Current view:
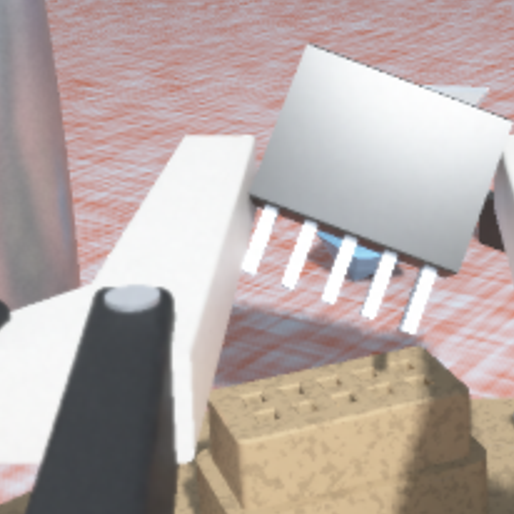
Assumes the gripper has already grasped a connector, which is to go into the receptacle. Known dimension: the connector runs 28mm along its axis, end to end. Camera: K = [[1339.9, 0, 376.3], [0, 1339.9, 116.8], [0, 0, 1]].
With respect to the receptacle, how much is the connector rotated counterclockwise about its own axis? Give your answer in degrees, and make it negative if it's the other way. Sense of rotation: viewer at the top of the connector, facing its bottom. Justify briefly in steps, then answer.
Across its bottom, its midline runs from [241, 270] to [411, 334]
Matched to the receptacle, that would run from [247, 271] to [401, 331]
So it's rolled about 23° clockwise
=> -23
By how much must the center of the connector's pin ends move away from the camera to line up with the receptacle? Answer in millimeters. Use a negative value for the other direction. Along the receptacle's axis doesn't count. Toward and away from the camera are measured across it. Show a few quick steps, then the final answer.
Bottom at [326, 302], receptacle at [337, 389]
Gap along the axis ≈ 13.7 mm
Pushed straight in, it lands at [332, 405]
Its miss has a component of 15.5 px closer to the camera
Scale that way ≈ 3.67 px/mm
Offset = 15.5 / 3.67 = 4.2 mm
=> 4.2
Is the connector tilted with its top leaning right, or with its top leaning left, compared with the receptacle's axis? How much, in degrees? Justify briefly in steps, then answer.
Bottom at [326, 302]
20 mm back along its center line: [384, 148]
If it were straight, that would be at [318, 142]
The difference has a component of 67.2 px right
At about 8.34 px/mm, that's 67.2 / 8.34 = 8.1 mm
Its top leans asin(8.1 / 20) = 24° that way, so its bottom points left
=> 24 degrees right
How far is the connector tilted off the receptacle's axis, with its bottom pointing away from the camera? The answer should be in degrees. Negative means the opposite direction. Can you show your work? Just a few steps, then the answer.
If it were straight, the connector would be seen about 67° from end-on
It's seen about 92° from end-on
Its top leans 92 - 67 = 25° farther from the camera, so its bottom points closer to the camera
=> -25
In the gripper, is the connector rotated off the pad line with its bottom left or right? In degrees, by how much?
21 degrees left
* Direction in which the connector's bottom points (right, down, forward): [-0.35, 0.92, -0.17]
